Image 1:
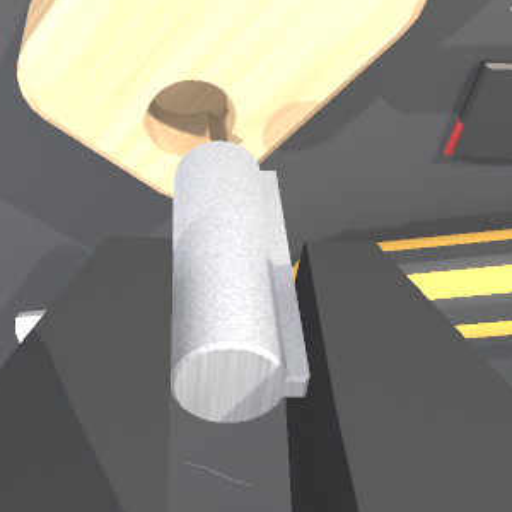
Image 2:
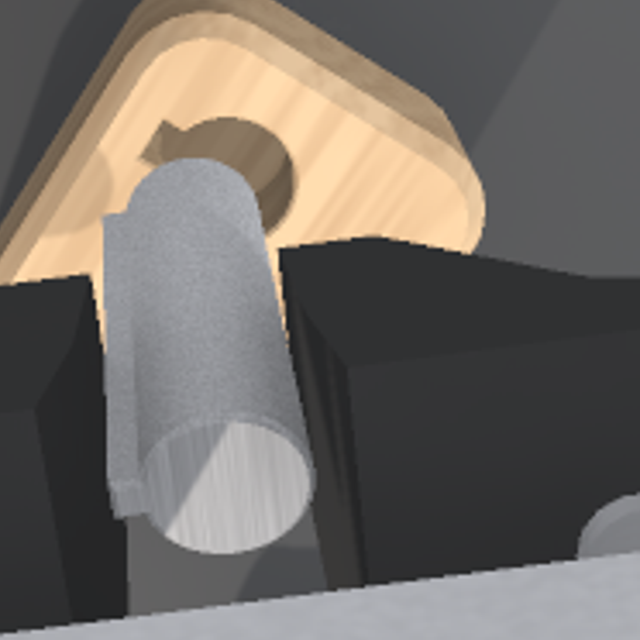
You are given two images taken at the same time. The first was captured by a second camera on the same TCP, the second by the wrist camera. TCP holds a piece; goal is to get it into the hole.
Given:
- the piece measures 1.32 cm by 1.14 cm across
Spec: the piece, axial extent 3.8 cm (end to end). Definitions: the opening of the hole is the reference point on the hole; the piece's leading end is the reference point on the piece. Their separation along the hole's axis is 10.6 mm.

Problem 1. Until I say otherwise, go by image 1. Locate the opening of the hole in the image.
[190, 122]
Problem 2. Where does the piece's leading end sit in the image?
[217, 177]
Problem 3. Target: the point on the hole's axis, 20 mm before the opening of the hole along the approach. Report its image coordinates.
[197, 215]
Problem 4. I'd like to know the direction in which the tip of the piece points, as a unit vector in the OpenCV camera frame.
[0.05, -0.68, 0.73]
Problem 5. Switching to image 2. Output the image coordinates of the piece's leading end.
[191, 216]
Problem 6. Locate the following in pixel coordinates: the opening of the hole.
[226, 183]
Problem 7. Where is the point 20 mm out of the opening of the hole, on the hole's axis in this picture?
[232, 272]
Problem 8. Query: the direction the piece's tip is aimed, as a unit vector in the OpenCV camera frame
[-0.05, -0.51, 0.86]
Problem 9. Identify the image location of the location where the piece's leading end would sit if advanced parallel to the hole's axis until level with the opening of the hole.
[191, 172]
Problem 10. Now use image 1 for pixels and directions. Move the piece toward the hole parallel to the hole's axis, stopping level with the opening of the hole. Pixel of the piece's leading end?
[211, 131]
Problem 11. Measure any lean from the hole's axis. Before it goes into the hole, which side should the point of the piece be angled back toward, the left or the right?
It should be angled back toward the left.
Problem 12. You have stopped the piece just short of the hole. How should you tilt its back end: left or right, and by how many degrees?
Right, 2°
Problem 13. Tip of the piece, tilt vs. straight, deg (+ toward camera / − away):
-6°
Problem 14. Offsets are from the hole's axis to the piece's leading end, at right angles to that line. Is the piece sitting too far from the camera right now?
Yes
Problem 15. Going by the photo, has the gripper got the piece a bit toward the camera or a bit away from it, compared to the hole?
A bit away from the camera, 1.9 mm.
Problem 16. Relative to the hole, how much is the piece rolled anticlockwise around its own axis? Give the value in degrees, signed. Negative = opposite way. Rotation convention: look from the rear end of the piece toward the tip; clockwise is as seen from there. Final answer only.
39
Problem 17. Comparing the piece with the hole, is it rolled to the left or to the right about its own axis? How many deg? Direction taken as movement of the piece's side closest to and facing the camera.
39° left
